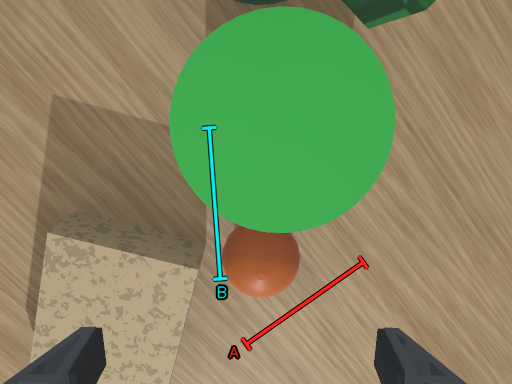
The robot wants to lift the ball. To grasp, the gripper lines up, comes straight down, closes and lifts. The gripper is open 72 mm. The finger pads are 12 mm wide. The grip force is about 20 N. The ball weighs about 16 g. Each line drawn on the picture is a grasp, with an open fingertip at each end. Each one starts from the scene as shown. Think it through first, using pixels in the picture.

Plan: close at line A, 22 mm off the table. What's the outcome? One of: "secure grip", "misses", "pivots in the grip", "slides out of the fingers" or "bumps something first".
Open fingertips: (246, 344) and (363, 262)
Way in: clear.
Between the pads: nothing. They close 7 mm to the side of it.
Answer: misses

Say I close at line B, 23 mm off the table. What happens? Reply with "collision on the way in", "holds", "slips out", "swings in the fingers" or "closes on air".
Open fingertips: (209, 127) and (220, 278)
Way in: a finger hits the cylinder at (174, 154).
Answer: collision on the way in
